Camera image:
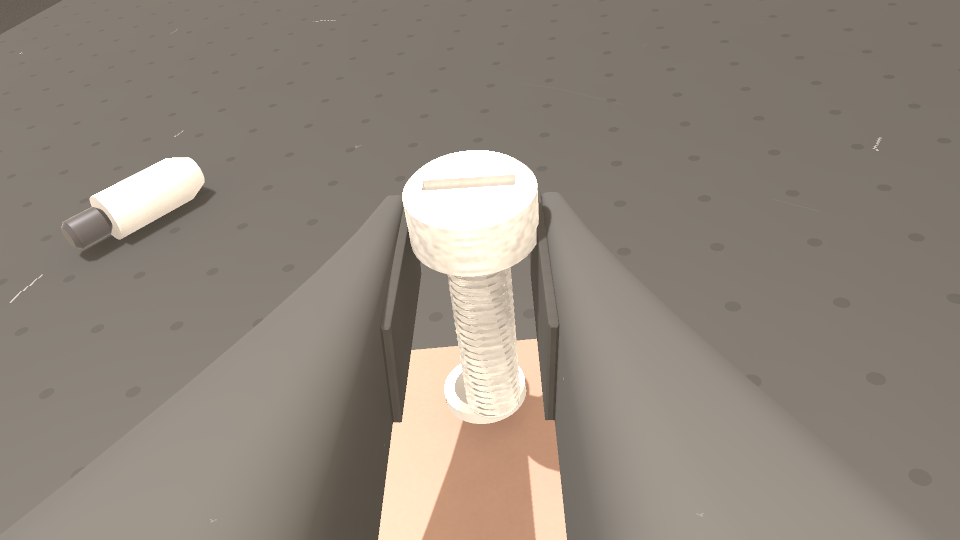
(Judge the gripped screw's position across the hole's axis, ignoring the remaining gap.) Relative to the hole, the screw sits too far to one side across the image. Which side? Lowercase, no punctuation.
right

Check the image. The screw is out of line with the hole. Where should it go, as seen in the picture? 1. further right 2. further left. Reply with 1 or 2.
2

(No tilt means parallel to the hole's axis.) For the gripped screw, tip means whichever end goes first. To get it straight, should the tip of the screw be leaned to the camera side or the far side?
Lean it 4.3° to the camera side.

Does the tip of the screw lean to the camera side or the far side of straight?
It leans to the far side, by 4.3°.

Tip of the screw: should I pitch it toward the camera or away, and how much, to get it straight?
Toward, 4.3°

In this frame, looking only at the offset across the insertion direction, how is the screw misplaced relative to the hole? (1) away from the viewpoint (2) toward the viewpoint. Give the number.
2

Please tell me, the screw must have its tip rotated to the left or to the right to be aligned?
To the right.
